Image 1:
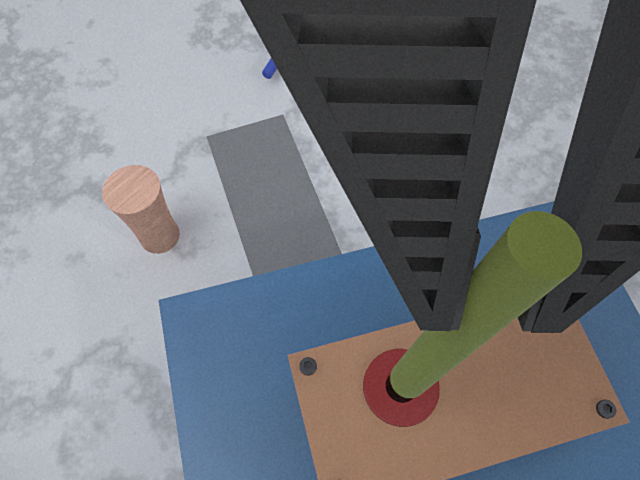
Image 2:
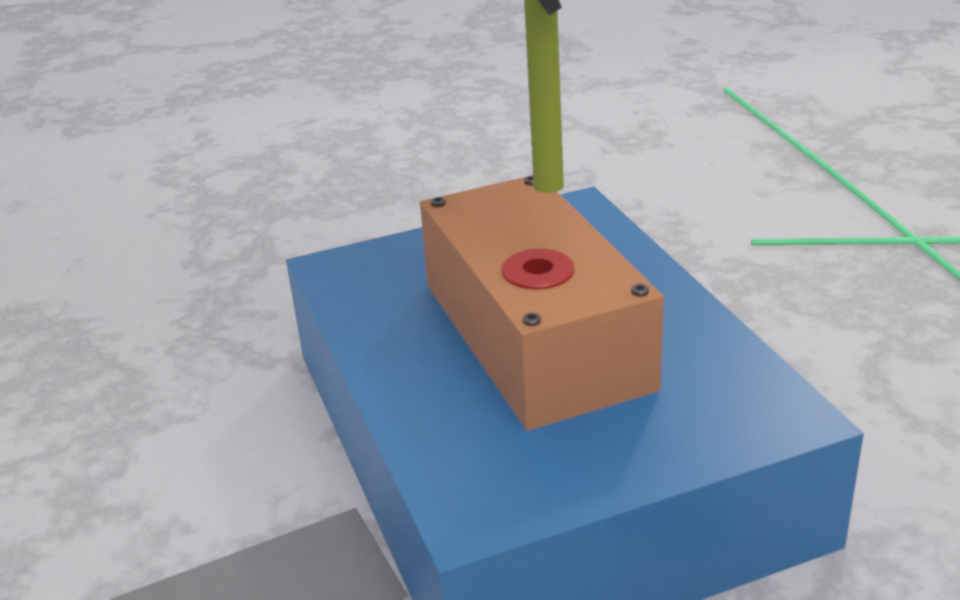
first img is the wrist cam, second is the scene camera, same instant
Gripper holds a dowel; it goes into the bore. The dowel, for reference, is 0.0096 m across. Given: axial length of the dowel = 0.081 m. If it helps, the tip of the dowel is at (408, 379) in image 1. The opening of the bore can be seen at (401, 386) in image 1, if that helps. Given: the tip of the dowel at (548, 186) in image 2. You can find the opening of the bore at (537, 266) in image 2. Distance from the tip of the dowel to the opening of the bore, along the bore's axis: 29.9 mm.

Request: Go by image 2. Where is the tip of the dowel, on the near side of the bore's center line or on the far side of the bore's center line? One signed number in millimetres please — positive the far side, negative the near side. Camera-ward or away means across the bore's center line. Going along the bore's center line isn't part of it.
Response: -2
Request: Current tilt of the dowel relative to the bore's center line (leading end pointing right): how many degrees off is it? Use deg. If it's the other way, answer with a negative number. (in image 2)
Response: 0.8
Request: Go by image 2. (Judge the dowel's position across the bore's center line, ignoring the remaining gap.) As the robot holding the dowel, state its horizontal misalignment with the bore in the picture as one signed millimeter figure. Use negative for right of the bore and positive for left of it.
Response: -4 mm
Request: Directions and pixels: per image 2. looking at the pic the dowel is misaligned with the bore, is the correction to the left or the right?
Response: to the left
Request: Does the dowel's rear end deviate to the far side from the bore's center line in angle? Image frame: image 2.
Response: yes
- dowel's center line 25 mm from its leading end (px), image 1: (432, 355)
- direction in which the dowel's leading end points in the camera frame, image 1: [-0.08, 0.45, 0.89]
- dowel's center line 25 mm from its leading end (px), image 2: (545, 110)
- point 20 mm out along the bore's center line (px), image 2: (536, 212)
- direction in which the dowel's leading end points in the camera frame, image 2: [0.07, 0.87, 0.48]
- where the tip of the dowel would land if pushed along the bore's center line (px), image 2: (551, 268)
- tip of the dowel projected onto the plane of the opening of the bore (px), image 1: (395, 399)
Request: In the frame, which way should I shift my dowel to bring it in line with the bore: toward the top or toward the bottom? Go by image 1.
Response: top
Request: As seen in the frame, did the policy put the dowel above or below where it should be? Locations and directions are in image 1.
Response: Below
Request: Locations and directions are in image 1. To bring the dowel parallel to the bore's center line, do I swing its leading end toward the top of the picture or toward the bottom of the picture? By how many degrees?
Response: 0.3 degrees up
